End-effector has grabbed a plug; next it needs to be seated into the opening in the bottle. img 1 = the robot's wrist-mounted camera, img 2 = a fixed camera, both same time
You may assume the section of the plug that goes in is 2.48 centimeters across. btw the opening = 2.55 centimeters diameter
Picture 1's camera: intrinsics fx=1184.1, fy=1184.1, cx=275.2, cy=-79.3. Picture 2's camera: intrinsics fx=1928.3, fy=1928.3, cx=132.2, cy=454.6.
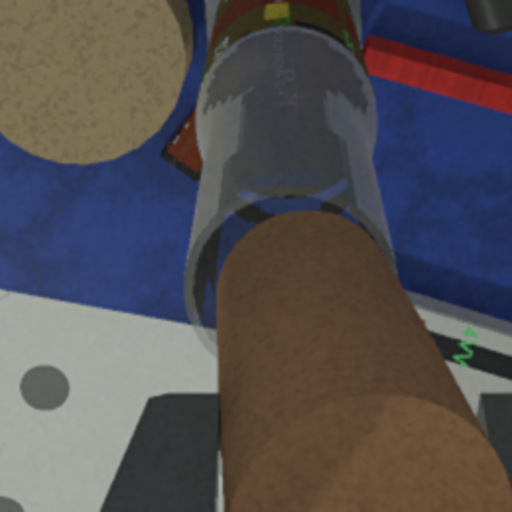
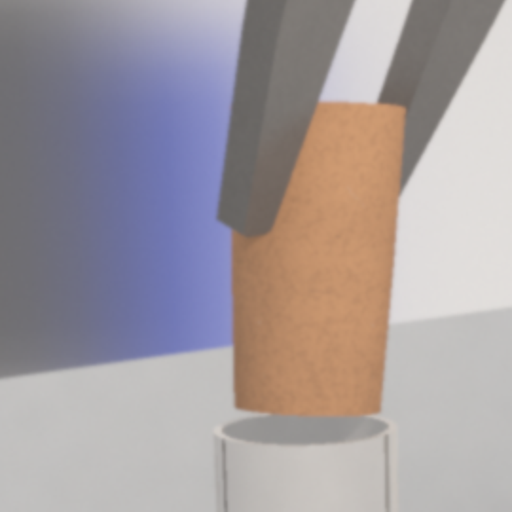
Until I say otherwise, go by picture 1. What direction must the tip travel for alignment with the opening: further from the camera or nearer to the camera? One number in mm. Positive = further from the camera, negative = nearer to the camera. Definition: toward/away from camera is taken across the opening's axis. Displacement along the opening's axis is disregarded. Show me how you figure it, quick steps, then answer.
Picture 1: tip at (304, 293), opening at (291, 288)
Picture 2: tip at (307, 409), opening at (304, 427)
Let g be the gap along the axis, d the offset away from picture 1's camera, and s the offset to the right in picture 1
s ≈ 1.6 mm
In picture 1 it looks 0.7 mm out along the axis: 0.44 g + 0.9 d - 0.01 s = 0.7
In picture 2 it looks 2.9 mm out along the axis: 0.98 g - 0.1 d + 0.16 s = 2.9
Solving: g = 2.6 mm, d = -0.5 mm
Final answer: 0.5

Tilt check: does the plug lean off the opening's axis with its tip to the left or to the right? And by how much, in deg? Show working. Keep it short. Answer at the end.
Tip at (304, 293)
30 mm back along its center line: (342, 428)
If it were straight, that would be at (311, 430)
The difference has a component of 31.8 px to the right
At about 9.75 px/mm, that's 31.8 / 9.75 = 3.3 mm
Its tail end leans asin(3.3 / 30) = 6° that way, so its tip points to the left
Final answer: 6 degrees left

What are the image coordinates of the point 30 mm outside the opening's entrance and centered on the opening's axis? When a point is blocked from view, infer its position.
(294, 420)

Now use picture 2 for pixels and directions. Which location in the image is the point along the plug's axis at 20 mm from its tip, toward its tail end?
(311, 278)

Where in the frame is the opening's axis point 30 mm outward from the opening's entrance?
(299, 231)

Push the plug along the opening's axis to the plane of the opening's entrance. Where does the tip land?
(307, 425)

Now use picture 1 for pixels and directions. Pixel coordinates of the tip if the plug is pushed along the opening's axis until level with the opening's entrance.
(303, 284)

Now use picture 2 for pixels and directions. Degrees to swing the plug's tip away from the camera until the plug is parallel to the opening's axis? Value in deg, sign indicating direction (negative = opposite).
5

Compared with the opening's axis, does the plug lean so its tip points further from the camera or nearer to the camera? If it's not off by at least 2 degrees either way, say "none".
Nearer

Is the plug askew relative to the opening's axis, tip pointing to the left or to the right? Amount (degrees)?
3 degrees left

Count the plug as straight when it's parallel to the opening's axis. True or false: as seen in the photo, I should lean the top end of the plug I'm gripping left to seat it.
True
